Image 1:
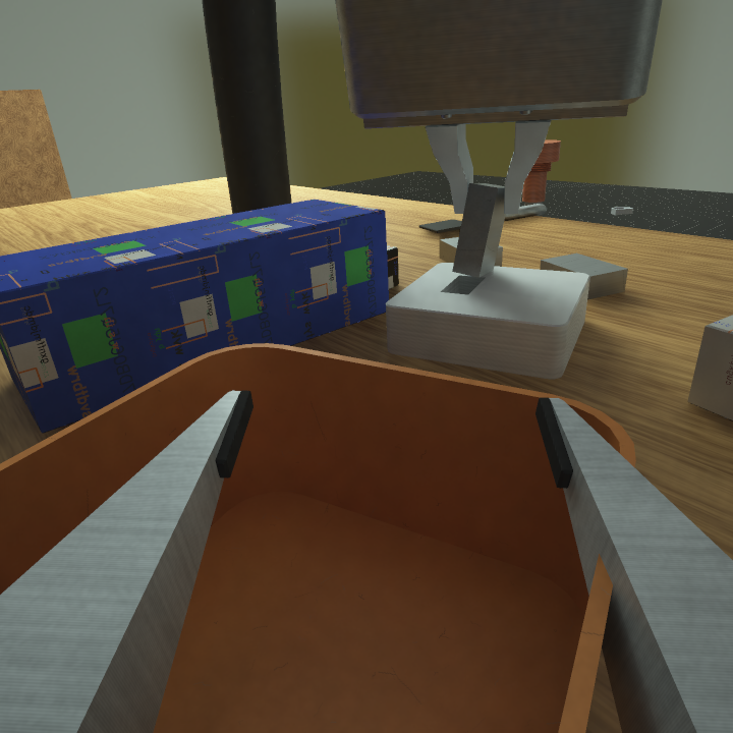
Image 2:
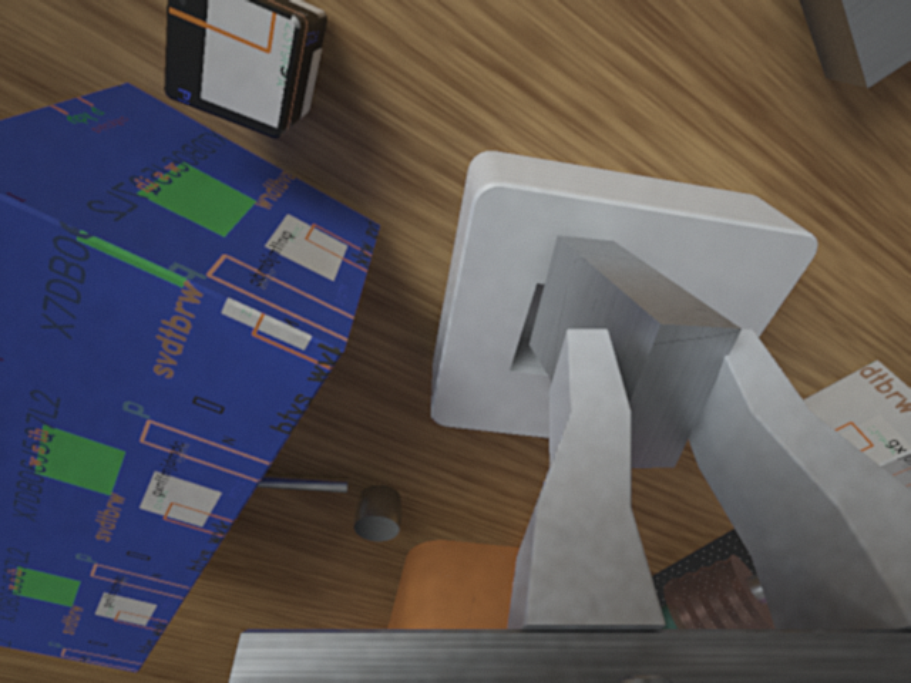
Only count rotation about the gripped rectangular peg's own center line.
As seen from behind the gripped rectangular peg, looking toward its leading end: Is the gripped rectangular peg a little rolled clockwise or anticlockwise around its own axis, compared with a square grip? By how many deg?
Clockwise, 8°

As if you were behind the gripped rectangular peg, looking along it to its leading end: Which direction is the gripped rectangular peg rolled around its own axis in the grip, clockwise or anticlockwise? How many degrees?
Clockwise, 8°
